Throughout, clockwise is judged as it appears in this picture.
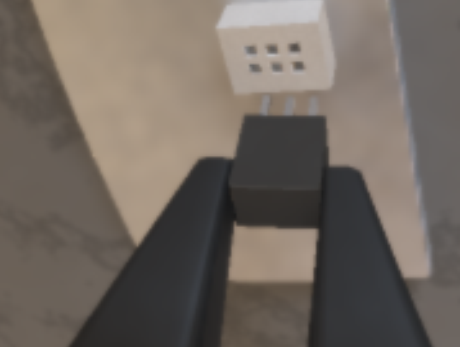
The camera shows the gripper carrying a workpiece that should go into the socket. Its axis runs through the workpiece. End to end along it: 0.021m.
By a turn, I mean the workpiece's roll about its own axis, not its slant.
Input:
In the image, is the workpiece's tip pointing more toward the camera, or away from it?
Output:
away
